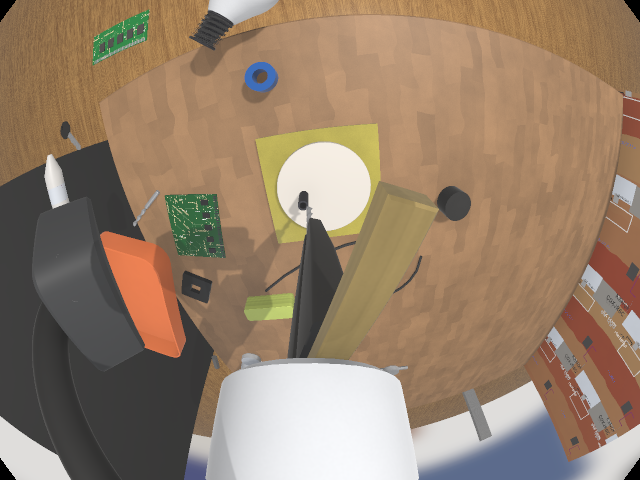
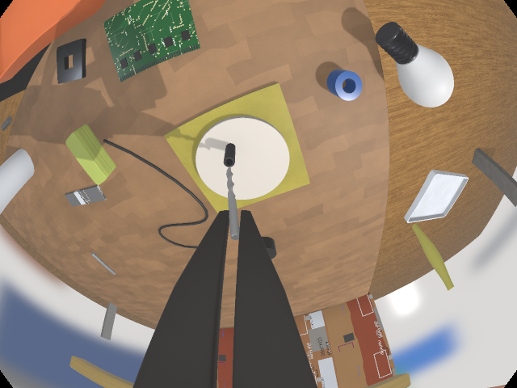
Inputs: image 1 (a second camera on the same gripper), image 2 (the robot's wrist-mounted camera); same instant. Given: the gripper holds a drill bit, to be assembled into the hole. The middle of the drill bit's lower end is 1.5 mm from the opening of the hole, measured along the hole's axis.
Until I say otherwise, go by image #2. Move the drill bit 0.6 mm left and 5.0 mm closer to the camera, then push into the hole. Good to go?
No. Swing the drill bit's back end 5 degrees left, pivoting on its leading end. Then make that move, and guide it straight in.
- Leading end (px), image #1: (309, 208)
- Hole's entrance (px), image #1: (303, 205)
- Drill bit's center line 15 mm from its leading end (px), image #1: (309, 214)
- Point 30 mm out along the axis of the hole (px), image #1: (301, 222)
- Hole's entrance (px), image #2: (229, 162)
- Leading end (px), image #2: (229, 169)
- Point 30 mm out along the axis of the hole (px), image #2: (226, 187)
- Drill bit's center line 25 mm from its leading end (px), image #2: (231, 190)
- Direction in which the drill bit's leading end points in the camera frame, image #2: [-0.16, -0.62, 0.76]
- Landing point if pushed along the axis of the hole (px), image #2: (229, 168)
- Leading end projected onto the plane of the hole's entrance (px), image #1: (309, 207)
